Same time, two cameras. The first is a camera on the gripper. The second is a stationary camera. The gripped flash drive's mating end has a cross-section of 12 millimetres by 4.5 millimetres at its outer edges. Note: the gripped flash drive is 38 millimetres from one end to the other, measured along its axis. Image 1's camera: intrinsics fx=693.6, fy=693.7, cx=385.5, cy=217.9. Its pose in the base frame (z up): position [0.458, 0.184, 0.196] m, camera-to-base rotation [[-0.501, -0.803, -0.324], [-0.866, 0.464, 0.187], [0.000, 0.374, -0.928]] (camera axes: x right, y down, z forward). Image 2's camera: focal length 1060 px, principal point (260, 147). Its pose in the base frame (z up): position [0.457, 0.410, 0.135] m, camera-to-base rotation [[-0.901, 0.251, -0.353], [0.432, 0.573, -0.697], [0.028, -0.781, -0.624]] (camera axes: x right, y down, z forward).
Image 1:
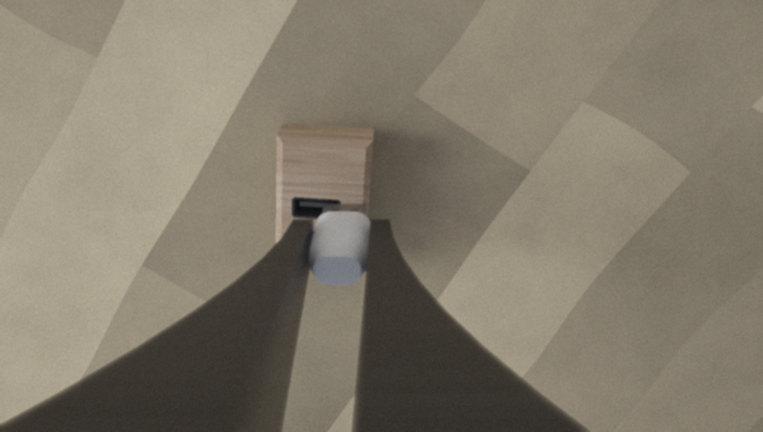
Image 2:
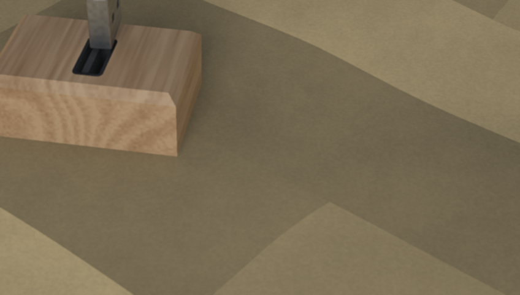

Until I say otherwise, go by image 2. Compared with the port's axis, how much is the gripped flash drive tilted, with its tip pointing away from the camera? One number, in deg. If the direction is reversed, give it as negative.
0
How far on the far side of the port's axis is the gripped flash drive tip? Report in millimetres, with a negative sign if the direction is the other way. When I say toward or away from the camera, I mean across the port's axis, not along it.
8
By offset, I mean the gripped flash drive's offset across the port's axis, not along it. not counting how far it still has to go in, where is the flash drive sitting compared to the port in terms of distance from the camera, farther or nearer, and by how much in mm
farther, 8 mm
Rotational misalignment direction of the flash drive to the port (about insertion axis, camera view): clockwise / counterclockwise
counterclockwise
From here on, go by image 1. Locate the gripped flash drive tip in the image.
(346, 211)
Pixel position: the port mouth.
(316, 208)
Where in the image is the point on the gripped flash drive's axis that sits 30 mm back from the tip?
(339, 256)
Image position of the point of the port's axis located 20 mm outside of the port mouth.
(308, 237)
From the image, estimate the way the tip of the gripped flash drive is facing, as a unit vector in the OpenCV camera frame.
[0.00, -0.37, 0.93]
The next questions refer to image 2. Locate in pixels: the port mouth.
(95, 56)
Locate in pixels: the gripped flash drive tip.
(106, 33)
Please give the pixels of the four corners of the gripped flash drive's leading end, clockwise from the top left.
(101, 17), (122, 19), (111, 50), (89, 48)
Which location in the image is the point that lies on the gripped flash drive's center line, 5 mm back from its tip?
(104, 12)
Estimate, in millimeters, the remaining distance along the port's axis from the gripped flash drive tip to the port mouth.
0 mm
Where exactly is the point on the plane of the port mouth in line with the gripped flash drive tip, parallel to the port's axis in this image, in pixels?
(106, 34)
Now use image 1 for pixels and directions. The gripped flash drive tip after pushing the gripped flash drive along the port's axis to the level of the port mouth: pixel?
(346, 210)
